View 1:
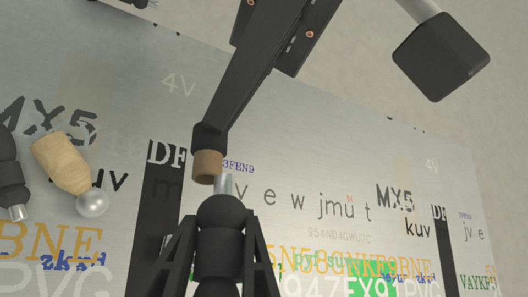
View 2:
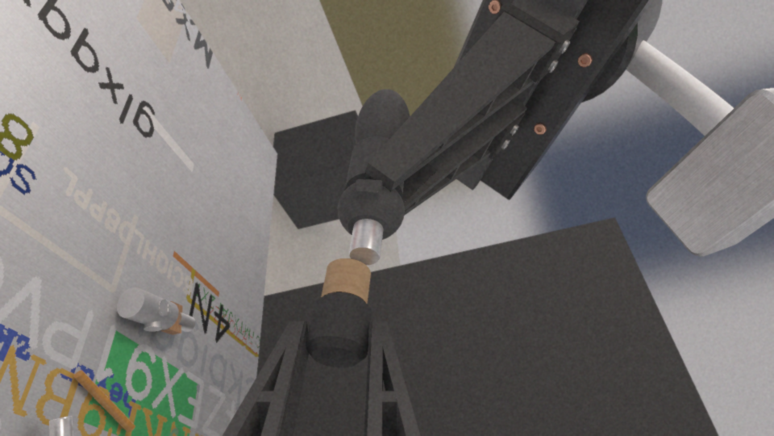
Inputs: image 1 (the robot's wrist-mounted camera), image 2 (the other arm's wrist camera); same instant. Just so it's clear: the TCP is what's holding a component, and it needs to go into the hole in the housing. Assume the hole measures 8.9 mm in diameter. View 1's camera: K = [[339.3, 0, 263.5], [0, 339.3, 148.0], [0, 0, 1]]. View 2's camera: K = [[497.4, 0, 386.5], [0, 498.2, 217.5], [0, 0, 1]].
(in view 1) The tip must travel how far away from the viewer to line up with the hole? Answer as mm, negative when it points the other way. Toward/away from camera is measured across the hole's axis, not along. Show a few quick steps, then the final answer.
View 1: tip at (224, 177), hole at (206, 179)
View 2: tip at (364, 256), hole at (349, 270)
Let g be the gap along the axis, d the offset away from view 1's camera, and s the offset to the right in view 1
s ≈ 6.8 mm
In view 1 it looks -1.3 mm out along the axis: 0.91 g + 0.42 d - 0.01 s = -1.3
In view 2 it looks 3.2 mm across the axis (right is positive): -1.0 d = 3.2
Solving: g = 0.1 mm, d = -3.2 mm
=> 3.2
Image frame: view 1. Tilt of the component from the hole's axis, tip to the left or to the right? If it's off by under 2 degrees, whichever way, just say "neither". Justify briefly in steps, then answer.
Tip at (224, 177)
30 mm back along its center line: (219, 259)
If it were straight, that would be at (220, 260)
The difference has a component of 1.4 px to the left
At about 3.07 px/mm, that's 1.4 / 3.07 = 0.5 mm
Its rear end leans asin(0.5 / 30) = 1° that way, so its tip points to the right
=> neither
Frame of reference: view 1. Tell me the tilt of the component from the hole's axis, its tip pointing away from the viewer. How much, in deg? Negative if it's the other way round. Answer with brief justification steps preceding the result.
If it were straight, the component would be seen about 65° from end-on
It's seen about 64° from end-on
Its rear end leans 65 - 64 = 1° toward the viewer, so its tip points away from the viewer
=> 1
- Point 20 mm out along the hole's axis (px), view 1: (202, 231)
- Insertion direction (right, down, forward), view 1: [-0.01, -0.86, 0.50]
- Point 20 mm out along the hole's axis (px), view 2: (358, 211)
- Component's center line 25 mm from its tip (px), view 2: (374, 185)
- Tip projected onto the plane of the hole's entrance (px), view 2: (364, 257)
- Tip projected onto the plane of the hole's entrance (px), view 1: (225, 176)
